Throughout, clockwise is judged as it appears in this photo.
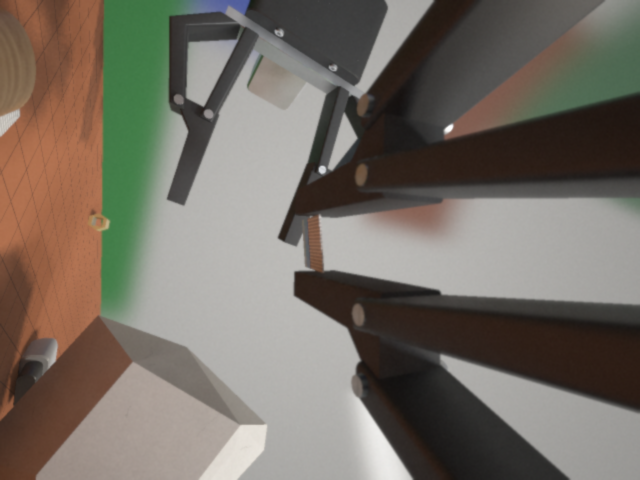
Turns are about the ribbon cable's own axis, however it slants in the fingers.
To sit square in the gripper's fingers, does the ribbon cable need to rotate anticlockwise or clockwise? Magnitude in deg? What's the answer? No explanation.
clockwise, 5.1°
